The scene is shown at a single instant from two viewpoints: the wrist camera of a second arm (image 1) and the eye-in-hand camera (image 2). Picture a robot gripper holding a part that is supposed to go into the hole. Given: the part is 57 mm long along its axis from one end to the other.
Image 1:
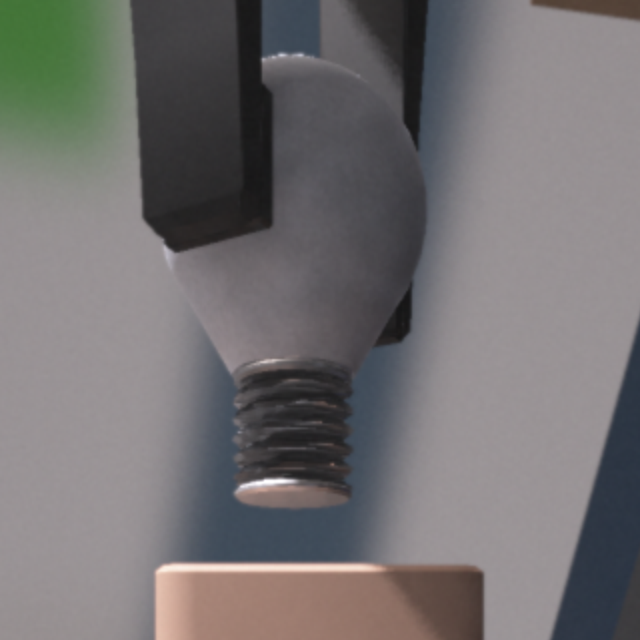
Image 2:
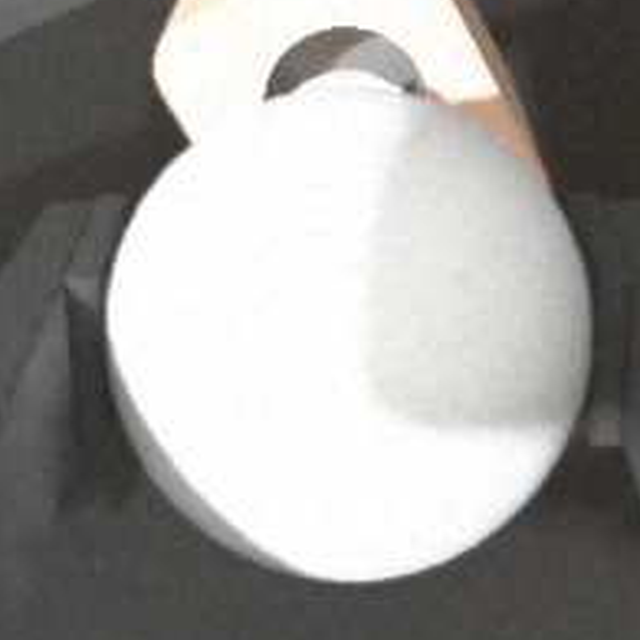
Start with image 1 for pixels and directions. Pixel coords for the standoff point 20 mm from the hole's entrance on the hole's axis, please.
[289, 430]
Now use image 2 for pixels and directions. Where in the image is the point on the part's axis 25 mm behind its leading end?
[349, 249]
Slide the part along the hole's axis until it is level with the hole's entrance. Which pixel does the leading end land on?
[349, 109]
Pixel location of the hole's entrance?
[345, 105]
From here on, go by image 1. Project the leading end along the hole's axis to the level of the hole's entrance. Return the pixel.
[293, 574]
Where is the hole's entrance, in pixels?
[289, 574]
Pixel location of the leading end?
[293, 499]
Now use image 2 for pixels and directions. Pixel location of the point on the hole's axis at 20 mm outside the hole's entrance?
[345, 175]
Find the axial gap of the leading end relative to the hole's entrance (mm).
10.4
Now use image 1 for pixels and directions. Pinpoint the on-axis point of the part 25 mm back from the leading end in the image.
[293, 318]
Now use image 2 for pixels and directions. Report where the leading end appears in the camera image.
[349, 144]
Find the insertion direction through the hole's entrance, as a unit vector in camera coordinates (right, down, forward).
[-0.01, -0.32, 0.95]
